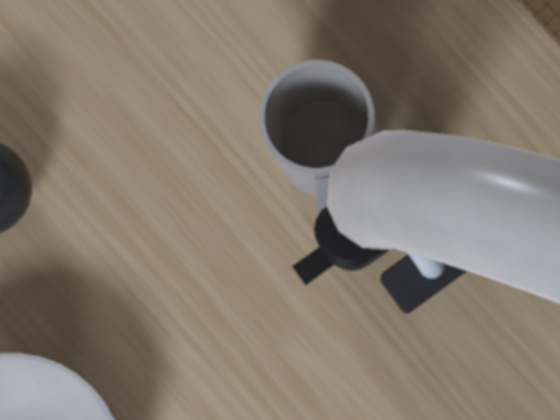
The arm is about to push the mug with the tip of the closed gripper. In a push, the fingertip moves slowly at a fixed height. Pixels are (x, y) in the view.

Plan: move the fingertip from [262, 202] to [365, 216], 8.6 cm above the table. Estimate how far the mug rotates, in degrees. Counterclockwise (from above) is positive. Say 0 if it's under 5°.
35

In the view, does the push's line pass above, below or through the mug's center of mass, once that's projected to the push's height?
Below it

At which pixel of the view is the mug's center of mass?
[323, 143]

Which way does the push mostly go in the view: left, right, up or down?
right
